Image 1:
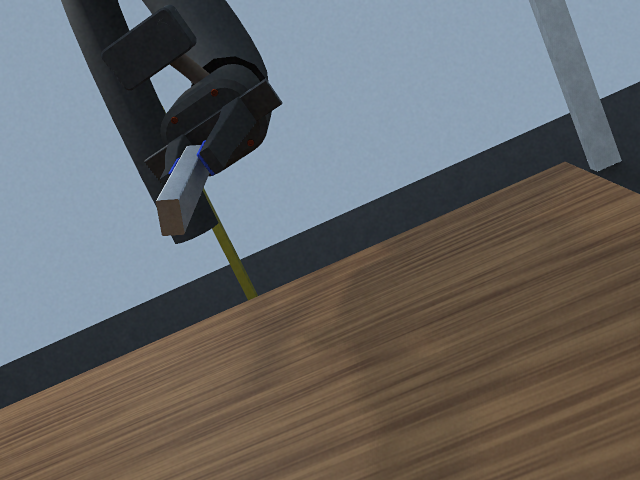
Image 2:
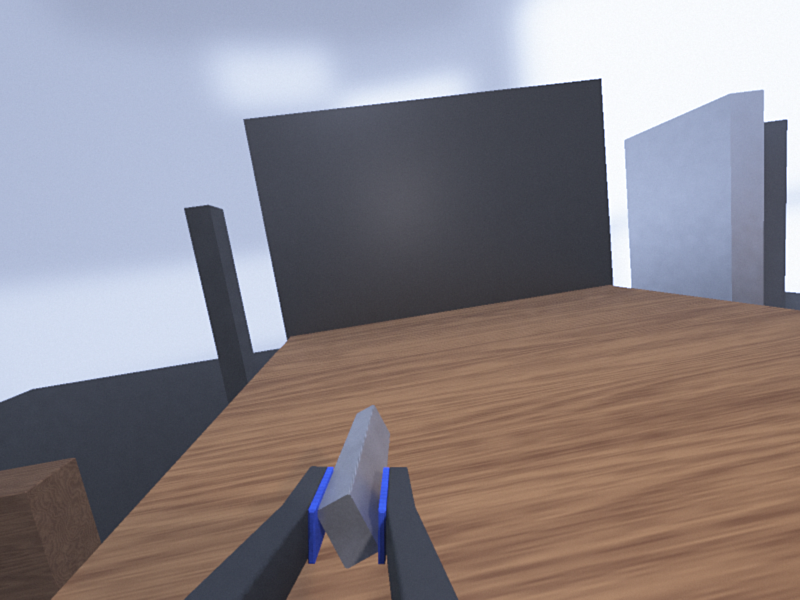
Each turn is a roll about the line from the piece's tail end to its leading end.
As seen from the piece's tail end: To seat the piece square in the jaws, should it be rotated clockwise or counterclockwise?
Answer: clockwise

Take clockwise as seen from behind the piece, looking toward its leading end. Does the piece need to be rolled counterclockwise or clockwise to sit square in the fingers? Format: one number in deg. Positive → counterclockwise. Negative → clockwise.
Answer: -29
